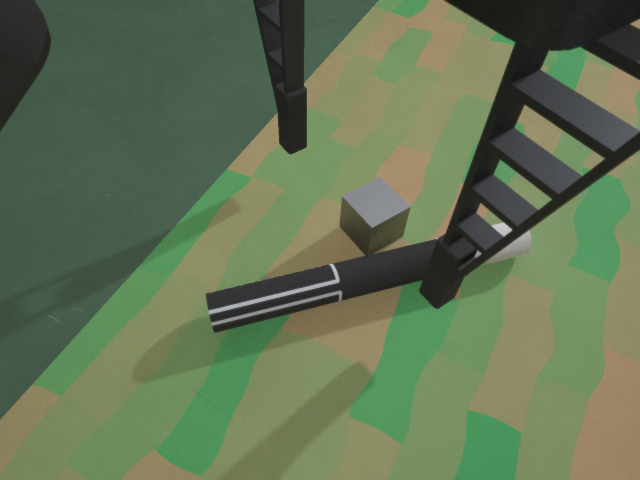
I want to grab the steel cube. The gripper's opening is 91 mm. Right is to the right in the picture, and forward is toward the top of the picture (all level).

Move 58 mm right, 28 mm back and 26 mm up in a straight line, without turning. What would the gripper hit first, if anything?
Nothing
